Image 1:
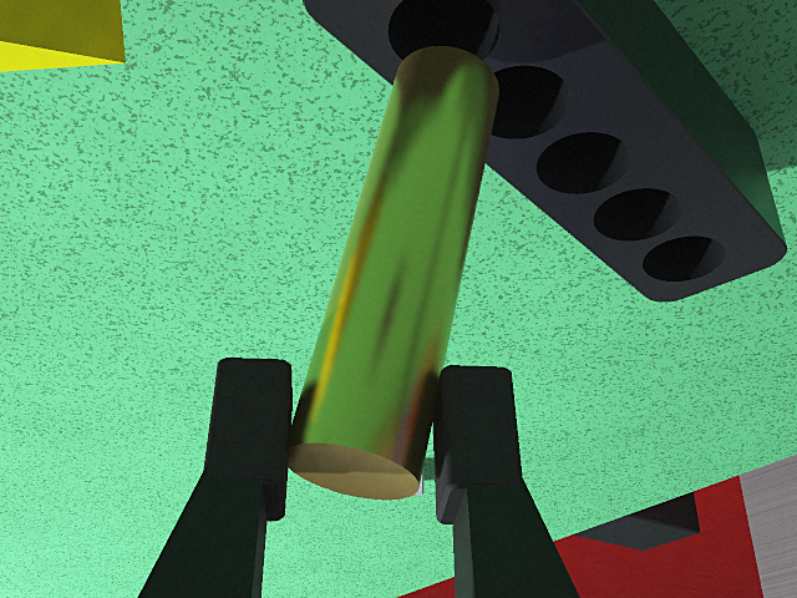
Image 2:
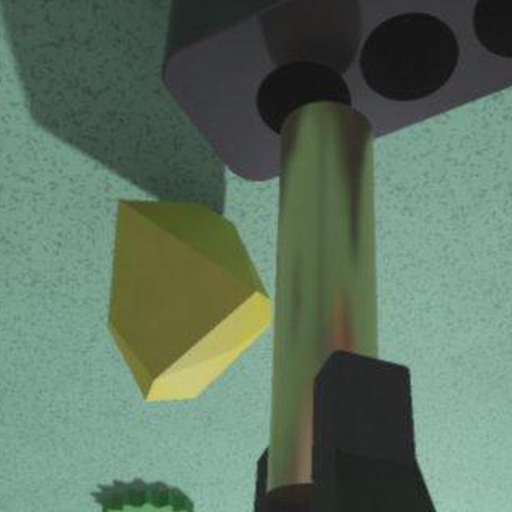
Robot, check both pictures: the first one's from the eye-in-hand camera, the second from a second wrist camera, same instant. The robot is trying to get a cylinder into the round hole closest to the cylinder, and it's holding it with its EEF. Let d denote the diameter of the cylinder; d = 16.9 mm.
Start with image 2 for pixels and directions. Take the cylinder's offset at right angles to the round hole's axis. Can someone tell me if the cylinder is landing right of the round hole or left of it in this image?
It's landing right of it.
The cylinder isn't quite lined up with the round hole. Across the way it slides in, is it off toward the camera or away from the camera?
away
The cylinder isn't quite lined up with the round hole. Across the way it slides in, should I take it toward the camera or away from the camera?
toward
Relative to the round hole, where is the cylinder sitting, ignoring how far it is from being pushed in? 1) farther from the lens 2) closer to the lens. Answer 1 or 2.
1
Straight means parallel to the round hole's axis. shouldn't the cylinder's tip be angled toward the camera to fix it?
no
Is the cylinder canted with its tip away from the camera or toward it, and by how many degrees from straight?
Tip toward the camera, 10°
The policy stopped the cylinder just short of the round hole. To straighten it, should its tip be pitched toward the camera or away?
Its tip should be pitched away from the camera.
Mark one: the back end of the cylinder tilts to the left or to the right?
left
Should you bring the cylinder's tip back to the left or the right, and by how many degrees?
The left, 3°
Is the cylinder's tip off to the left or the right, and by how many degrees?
The right, 3°
